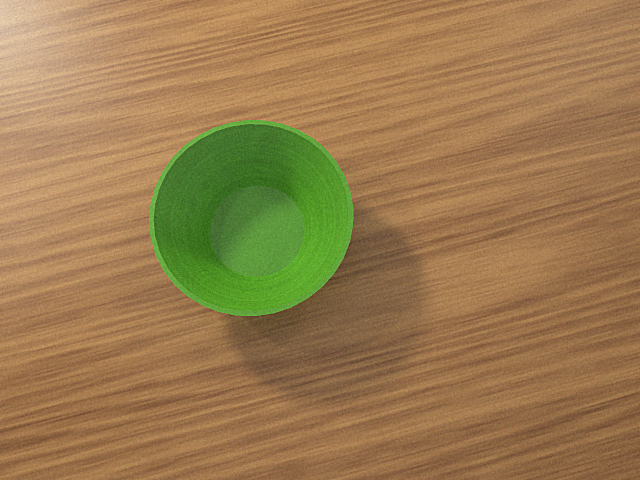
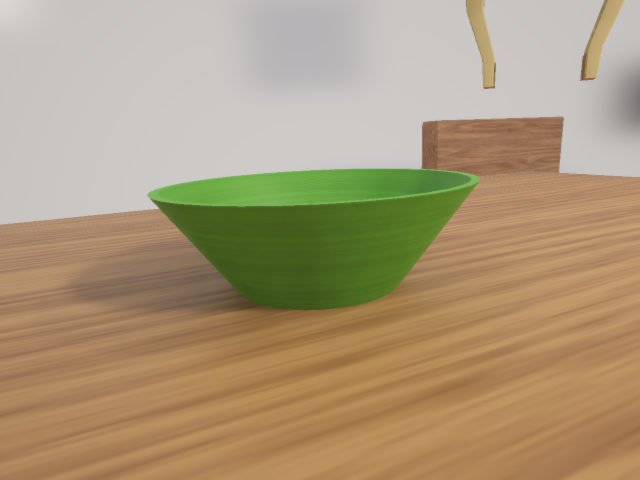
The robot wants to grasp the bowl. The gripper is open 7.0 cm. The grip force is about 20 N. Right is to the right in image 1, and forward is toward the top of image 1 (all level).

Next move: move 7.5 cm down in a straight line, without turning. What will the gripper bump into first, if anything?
Nothing
